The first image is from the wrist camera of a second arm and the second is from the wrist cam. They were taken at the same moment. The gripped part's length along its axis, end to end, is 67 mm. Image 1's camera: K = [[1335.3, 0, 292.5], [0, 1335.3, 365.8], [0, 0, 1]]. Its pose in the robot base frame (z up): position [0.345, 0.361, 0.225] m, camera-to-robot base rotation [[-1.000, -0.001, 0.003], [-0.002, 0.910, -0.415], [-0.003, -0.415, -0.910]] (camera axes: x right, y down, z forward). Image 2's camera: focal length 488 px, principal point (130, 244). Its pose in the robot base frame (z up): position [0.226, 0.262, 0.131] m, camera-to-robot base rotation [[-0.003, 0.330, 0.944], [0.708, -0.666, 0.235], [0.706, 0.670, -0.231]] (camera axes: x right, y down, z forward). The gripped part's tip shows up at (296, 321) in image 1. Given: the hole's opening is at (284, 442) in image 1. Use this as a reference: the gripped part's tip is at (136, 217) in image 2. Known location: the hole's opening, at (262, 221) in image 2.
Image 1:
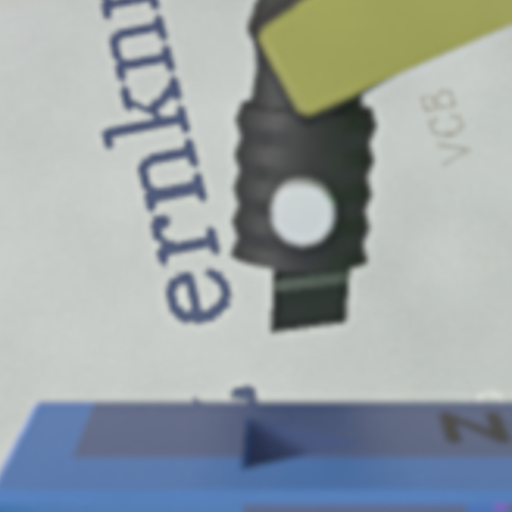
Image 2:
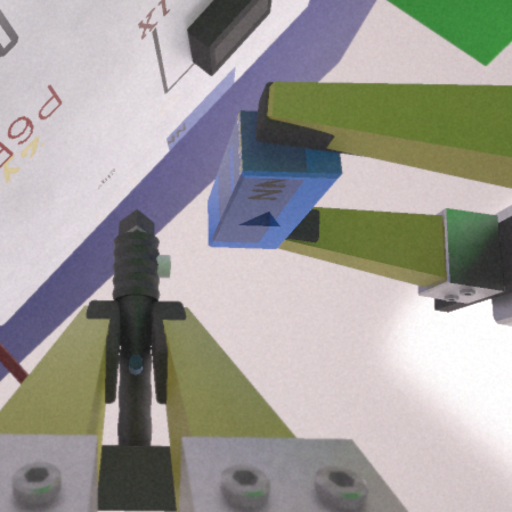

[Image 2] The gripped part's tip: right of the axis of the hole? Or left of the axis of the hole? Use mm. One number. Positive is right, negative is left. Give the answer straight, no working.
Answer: -32.8
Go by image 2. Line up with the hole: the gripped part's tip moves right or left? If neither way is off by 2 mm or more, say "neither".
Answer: Right
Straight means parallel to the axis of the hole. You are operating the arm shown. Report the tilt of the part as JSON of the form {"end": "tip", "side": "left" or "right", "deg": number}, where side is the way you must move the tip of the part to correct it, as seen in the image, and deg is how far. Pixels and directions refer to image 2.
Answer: {"end": "tip", "side": "right", "deg": 2}
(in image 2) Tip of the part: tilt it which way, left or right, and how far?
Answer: 2° to the right
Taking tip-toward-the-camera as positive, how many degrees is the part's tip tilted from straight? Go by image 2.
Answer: -3 degrees
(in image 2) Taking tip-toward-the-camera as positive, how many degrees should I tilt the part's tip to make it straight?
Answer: 3 degrees
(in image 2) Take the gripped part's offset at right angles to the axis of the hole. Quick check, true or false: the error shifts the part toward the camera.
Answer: True
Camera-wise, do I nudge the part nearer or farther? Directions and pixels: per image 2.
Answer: farther
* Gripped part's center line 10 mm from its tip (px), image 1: (300, 230)
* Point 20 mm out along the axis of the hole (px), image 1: (283, 205)
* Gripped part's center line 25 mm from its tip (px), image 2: (135, 310)
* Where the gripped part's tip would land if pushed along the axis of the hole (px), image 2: (136, 215)
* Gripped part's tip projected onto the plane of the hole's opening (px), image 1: (296, 326)
